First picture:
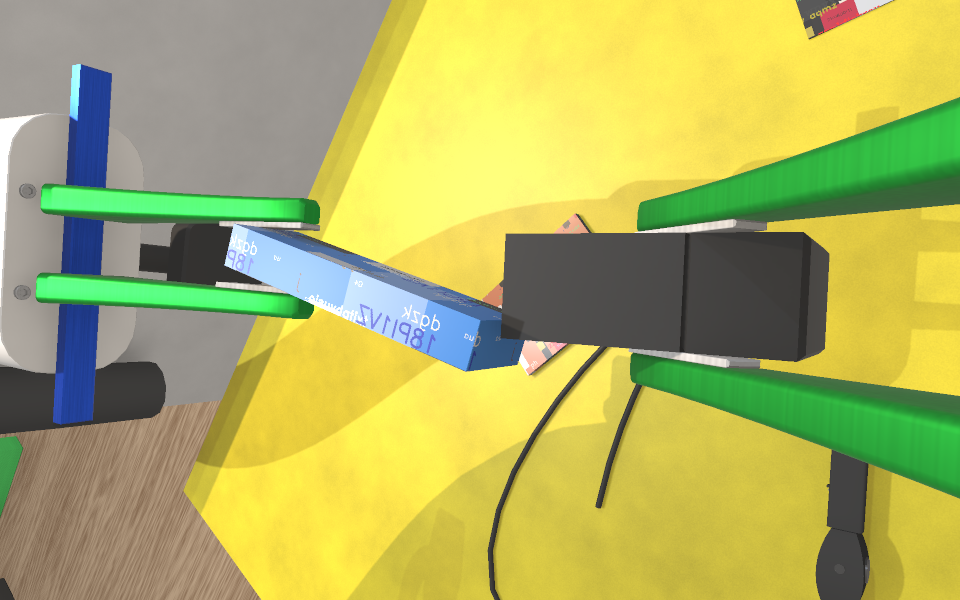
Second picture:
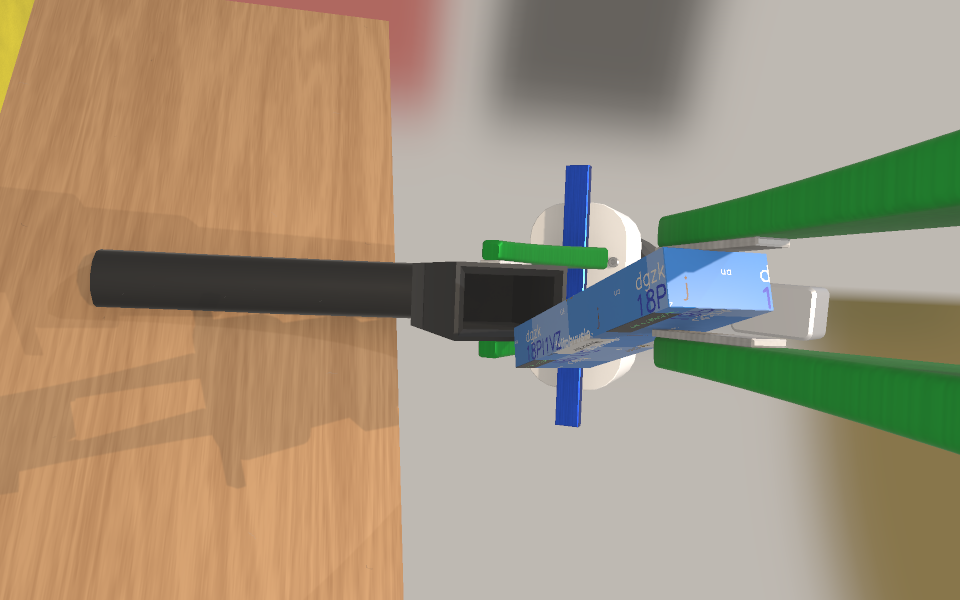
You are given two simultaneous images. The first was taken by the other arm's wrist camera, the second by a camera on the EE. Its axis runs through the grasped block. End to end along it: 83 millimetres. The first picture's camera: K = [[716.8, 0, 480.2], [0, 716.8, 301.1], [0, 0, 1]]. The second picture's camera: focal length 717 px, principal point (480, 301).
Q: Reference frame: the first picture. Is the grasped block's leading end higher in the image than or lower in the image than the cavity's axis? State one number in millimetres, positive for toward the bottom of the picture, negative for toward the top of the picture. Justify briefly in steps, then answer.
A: Tip at (500, 344), cavity at (538, 288)
Gap along the axis ≈ 2.9 mm
Pushed straight in, it lands at (511, 345)
Its miss has a component of 57.9 px toward the bottom of the picture
Scale that way ≈ 4.2 px/mm
Offset = 57.9 / 4.2 = 13.8 mm
Answer: +13.8

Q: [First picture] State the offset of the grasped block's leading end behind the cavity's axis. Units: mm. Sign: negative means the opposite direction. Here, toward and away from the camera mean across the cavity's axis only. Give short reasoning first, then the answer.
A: The first picture: tip at (500, 344), cavity at (538, 288)
The second picture: tip at (551, 348), cavity at (511, 302)
Let g be the gap along the axis, d the offset away from the first picture's camera, and s the offset downward in the first picture
s ≈ 13.8 mm
In the first picture it looks 8.3 mm out along the axis: 0.89 g - 0.45 d + 0.02 s = 8.3
In the second picture it looks 13.8 mm out along the axis: 0.34 g - 0.93 d + 0.11 s = 13.8
Solving: g = 2.9 mm, d = -12.2 mm
Answer: -12.2

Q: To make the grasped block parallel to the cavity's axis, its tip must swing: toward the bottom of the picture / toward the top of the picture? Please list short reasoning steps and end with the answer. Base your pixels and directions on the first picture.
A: Tip at (500, 344)
50 mm back along its center line: (345, 281)
If it were straight, that would be at (338, 330)
The difference has a component of 49.6 px toward the top of the picture
At about 3.73 px/mm, that's 49.6 / 3.73 = 13.3 mm
Its back end leans asin(13.3 / 50) = 15° that way, so its tip points toward the bottom of the picture
Answer: up

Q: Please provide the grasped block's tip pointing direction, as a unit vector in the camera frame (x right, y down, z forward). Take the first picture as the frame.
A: [0.81, 0.31, -0.49]

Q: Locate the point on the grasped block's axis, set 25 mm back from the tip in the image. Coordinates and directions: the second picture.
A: (588, 333)

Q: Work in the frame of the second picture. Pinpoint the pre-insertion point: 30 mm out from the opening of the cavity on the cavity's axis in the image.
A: (550, 307)

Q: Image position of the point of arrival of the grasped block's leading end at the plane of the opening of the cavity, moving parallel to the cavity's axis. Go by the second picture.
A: (548, 347)

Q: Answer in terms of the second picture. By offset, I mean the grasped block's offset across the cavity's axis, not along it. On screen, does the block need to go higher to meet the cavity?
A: Yes

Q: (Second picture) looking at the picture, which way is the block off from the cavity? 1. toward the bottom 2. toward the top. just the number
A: 1
